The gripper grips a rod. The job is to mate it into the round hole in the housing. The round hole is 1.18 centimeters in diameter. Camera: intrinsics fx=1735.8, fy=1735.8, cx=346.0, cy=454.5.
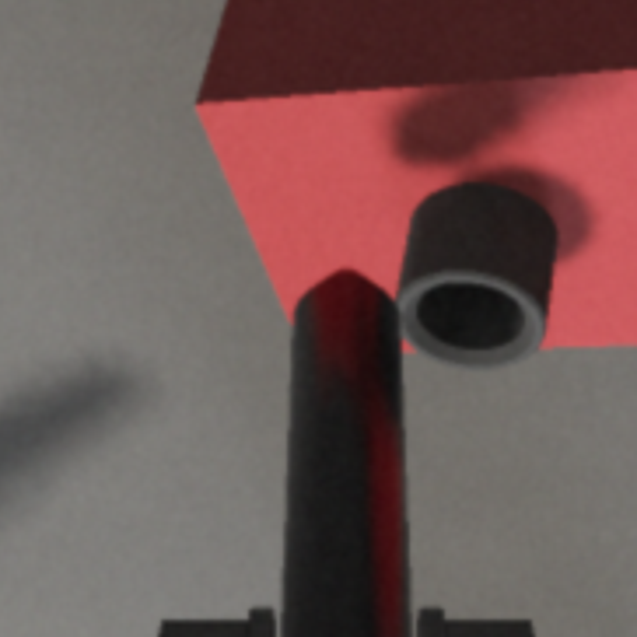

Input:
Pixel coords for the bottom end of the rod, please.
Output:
(346, 282)
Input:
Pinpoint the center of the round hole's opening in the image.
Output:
(468, 325)
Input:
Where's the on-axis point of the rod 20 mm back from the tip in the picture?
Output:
(346, 407)
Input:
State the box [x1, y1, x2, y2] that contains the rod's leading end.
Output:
[328, 267, 364, 296]
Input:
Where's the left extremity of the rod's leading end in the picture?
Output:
(328, 280)
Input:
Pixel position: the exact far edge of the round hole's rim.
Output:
(461, 357)
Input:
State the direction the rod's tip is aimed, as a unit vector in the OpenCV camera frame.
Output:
[0.00, -0.67, 0.74]
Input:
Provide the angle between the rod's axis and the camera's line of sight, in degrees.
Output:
36
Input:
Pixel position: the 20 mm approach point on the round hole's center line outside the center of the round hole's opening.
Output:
(444, 479)
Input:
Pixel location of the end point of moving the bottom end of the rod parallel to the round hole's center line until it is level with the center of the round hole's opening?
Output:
(349, 266)
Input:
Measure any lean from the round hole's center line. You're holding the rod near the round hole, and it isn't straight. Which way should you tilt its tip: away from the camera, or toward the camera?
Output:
toward
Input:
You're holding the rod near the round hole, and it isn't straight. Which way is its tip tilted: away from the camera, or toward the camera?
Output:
away
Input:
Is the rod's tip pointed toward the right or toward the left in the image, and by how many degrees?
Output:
Toward the left, 8°
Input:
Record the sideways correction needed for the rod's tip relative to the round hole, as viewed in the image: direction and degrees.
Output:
Right, 8°
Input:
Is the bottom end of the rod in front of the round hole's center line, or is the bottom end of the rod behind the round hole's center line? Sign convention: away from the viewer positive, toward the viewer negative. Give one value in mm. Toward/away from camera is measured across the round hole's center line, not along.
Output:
-6.0
